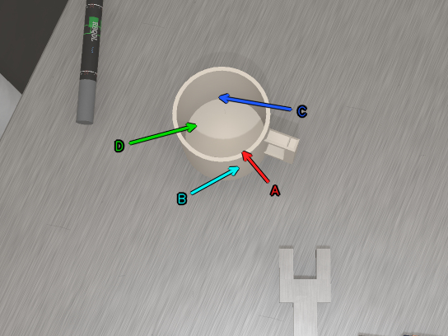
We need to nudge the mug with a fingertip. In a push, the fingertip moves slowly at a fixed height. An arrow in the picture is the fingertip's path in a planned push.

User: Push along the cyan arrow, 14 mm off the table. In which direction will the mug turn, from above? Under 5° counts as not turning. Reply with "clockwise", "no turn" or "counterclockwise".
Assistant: counterclockwise

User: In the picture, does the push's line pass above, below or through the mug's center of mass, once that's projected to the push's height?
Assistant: Below it

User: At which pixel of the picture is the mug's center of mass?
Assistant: (230, 130)

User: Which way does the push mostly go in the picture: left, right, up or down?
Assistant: right

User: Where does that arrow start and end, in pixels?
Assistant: From (191, 193) to (237, 168)
